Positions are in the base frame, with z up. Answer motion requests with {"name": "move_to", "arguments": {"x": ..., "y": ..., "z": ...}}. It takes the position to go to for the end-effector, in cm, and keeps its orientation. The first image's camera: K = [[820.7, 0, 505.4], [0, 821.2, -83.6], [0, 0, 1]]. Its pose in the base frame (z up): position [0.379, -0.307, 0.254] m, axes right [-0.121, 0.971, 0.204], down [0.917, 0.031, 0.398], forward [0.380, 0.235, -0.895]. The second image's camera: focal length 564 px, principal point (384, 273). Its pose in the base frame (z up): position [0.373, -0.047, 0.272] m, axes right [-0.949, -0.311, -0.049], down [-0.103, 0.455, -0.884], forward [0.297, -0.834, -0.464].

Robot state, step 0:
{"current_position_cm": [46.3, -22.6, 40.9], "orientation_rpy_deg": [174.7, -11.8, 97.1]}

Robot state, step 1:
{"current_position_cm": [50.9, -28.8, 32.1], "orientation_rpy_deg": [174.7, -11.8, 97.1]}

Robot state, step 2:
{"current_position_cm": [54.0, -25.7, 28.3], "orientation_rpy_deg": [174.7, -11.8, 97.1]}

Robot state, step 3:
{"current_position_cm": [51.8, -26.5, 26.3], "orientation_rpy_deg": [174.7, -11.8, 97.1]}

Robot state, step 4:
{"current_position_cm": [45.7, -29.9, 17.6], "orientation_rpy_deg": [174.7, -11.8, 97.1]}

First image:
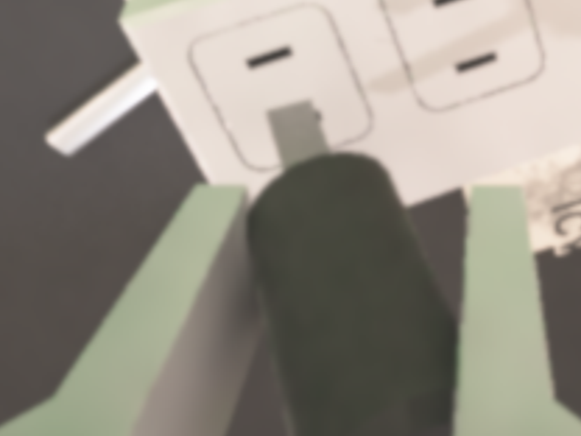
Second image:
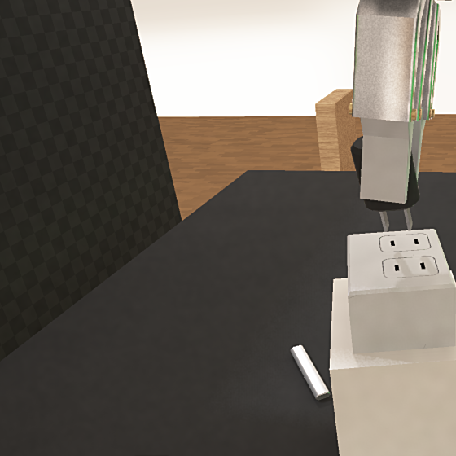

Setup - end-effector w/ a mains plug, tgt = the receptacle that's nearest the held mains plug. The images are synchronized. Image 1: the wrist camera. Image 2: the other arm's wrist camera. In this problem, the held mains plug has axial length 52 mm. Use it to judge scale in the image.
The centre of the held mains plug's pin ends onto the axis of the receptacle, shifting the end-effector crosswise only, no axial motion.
{"name": "move_to", "arguments": {"x": 45.5, "y": -30.0, "z": 17.6}}

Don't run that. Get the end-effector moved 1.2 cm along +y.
{"name": "move_to", "arguments": {"x": 45.7, "y": -28.7, "z": 17.6}}

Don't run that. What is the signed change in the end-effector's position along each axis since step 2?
[-8.3, -4.2, -10.7]
